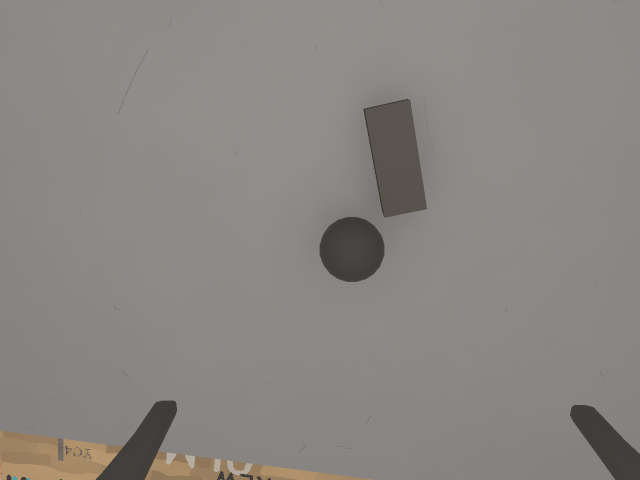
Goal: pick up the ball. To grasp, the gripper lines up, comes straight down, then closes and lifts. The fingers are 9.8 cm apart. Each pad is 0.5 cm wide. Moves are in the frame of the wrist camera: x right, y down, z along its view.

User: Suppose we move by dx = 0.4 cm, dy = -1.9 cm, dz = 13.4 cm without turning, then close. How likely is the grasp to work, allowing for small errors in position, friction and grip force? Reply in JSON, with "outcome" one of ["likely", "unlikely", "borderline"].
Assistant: {"outcome": "unlikely"}
